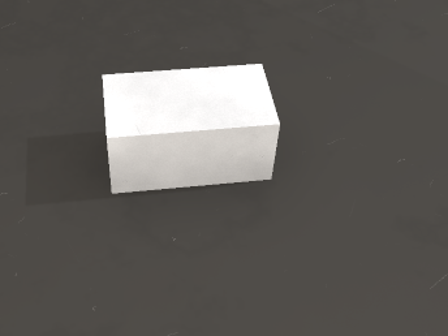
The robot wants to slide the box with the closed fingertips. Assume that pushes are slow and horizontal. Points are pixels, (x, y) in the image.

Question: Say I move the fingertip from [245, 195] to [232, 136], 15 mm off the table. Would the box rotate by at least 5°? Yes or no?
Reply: Yes
